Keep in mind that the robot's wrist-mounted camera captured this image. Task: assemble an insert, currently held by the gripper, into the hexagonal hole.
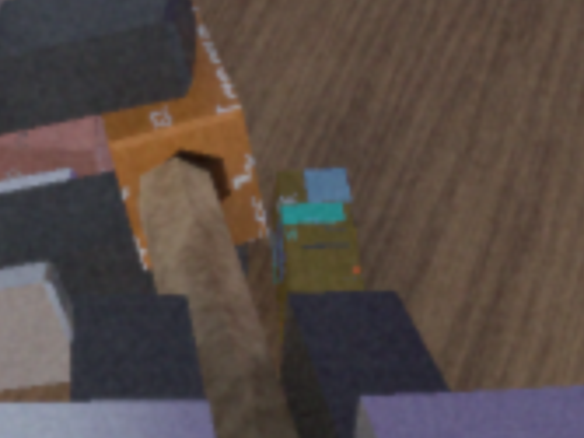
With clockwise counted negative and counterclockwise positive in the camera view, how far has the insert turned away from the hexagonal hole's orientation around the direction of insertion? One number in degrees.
-14°

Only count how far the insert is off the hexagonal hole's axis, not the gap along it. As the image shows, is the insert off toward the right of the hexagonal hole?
No
